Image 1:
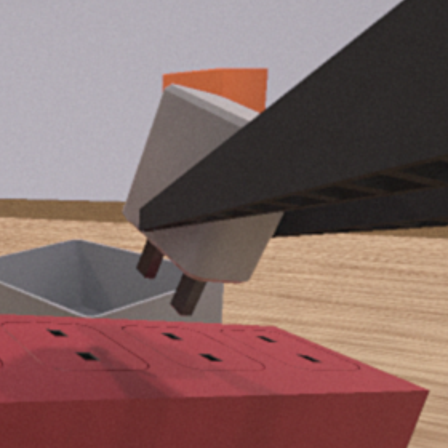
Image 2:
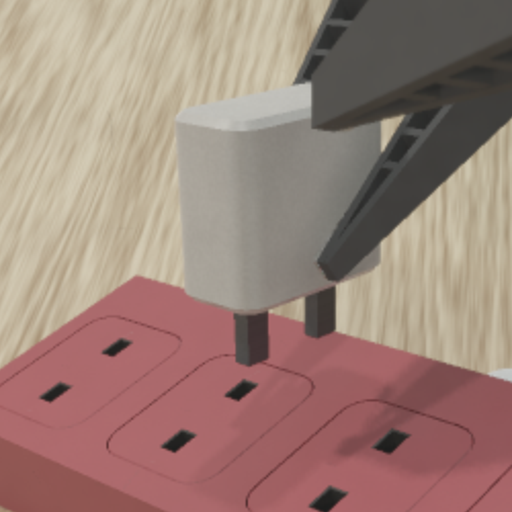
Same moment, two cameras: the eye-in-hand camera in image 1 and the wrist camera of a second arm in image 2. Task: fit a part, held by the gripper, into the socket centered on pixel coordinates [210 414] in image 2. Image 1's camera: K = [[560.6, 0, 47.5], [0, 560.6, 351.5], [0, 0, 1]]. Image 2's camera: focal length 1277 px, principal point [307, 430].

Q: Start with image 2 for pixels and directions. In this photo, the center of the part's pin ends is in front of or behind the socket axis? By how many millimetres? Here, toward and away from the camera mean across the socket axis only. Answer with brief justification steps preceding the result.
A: Image 2: tip at [287, 347], socket at [210, 414]
Image 1: tip at [161, 292], socket at [190, 346]
Let g be the gap along the axis, d the offset away from image 2's camera, and s the offset to the right in image 2
s ≈ 21.2 mm
In image 2 it looks 9.1 mm out along the axis: 0.83 g + 0.55 d - 0.02 s = 9.1
In image 1 it looks -12.2 mm across the axis (right is positive): 1.0 d + 0.05 s = -12.2
Solving: g = 20.3 mm, d = -13.3 mm
Answer: 13.3 mm in front

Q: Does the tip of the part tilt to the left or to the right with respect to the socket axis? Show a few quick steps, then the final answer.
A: Tip at [287, 347]
50 mm back along its center line: [281, 119]
If it were straight, that would be at [234, 140]
The difference has a component of 53.5 px to the right
At about 4.95 px/mm, that's 53.5 / 4.95 = 10.8 mm
Its tail end leans asin(10.8 / 50) = 12° that way, so its tip points to the left
Answer: Left

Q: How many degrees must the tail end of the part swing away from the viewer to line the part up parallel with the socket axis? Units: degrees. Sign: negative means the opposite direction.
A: -10

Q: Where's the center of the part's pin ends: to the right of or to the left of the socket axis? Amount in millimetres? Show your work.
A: Tip at [287, 347], socket at [210, 414]
Gap along the axis ≈ 20.3 mm
Pushed straight in, it lands at [306, 420]
Its miss has a component of 90.3 px to the right
Scale that way ≈ 4.27 px/mm
Offset = 90.3 / 4.27 = 21.1 mm
Answer: 21.1 mm right

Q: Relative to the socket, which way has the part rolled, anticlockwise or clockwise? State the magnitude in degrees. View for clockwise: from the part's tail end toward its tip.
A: 0°
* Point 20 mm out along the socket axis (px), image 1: [204, 290]
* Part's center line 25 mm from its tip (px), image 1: [193, 215]
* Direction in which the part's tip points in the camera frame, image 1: [-0.25, 0.81, 0.53]
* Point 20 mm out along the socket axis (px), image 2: [189, 345]
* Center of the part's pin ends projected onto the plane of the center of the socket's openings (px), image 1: [147, 354]

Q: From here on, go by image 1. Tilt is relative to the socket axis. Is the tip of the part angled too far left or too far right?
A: Too far left
